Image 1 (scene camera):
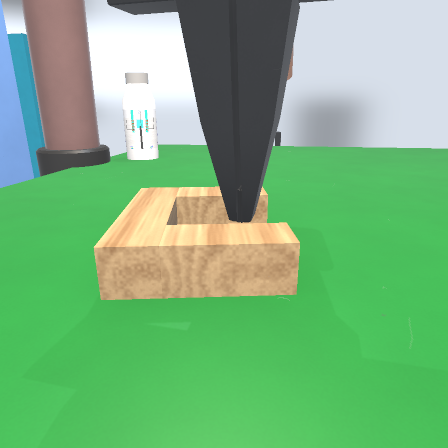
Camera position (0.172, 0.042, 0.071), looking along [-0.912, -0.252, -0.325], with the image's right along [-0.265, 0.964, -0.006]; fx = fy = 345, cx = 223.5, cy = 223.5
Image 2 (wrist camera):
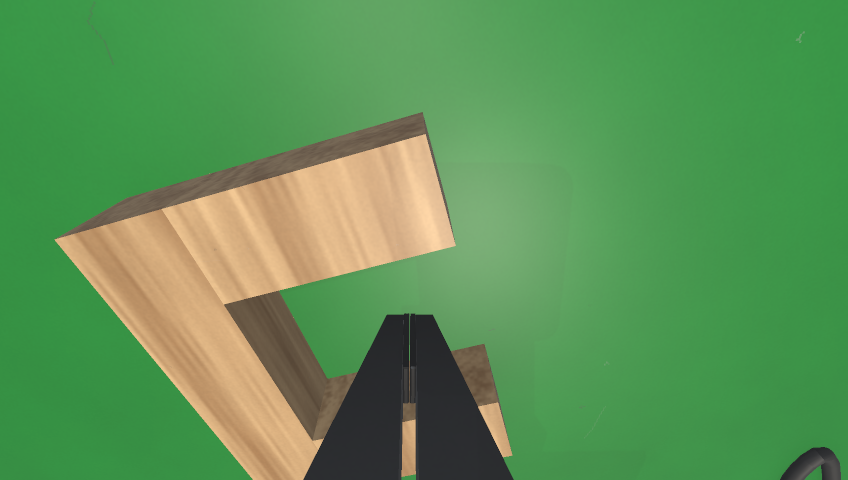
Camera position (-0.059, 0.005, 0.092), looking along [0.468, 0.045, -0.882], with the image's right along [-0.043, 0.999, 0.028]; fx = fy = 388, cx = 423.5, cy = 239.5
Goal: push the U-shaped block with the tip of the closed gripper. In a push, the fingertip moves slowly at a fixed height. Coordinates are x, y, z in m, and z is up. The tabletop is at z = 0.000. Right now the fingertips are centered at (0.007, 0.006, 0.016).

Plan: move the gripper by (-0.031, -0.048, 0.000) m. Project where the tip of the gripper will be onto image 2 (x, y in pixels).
(183, 211)

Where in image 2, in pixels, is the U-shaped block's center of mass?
(313, 342)

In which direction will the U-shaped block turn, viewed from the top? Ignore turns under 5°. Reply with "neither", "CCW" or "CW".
CCW
